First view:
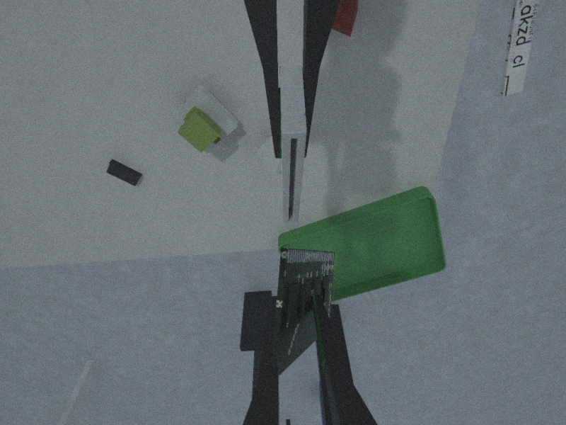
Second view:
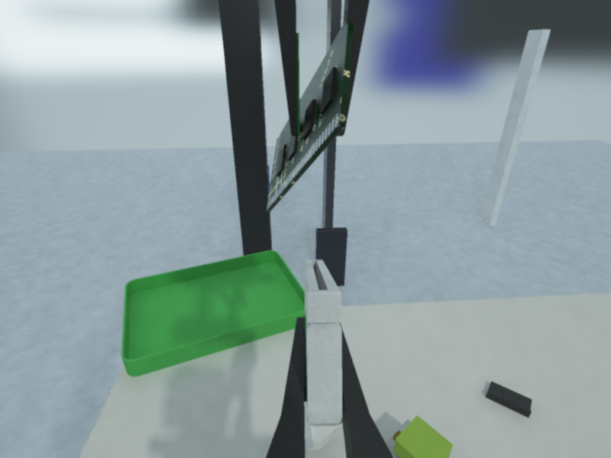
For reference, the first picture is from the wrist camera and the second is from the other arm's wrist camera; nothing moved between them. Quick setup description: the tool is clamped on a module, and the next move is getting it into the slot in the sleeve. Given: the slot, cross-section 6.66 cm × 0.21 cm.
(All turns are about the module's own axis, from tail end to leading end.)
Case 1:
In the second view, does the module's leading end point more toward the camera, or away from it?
Toward
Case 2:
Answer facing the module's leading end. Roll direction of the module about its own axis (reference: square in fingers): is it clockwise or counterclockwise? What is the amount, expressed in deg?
Clockwise, 21°
